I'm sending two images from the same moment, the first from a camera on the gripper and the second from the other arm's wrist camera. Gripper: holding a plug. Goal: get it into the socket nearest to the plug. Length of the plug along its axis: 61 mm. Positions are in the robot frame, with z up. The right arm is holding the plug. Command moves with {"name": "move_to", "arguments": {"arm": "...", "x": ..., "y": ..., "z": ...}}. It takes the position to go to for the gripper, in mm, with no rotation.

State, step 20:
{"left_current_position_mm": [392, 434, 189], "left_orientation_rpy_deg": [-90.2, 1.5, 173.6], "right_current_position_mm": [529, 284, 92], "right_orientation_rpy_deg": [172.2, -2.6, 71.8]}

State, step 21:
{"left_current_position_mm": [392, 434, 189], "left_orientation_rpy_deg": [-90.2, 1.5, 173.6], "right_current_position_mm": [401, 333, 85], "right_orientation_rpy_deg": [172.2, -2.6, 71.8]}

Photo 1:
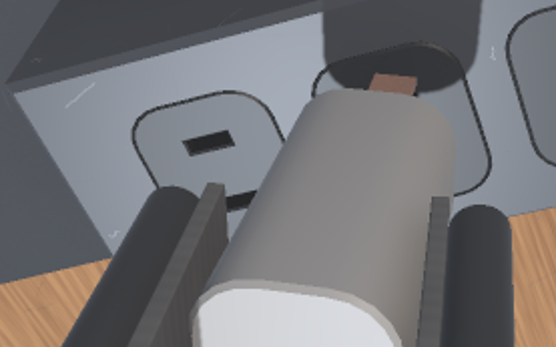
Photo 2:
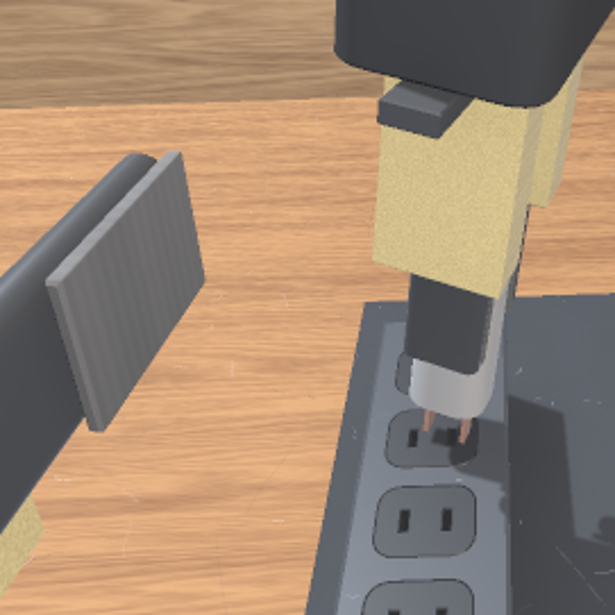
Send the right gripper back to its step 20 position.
{"name": "move_to", "arguments": {"arm": "right", "x": 529, "y": 284, "z": 92}}
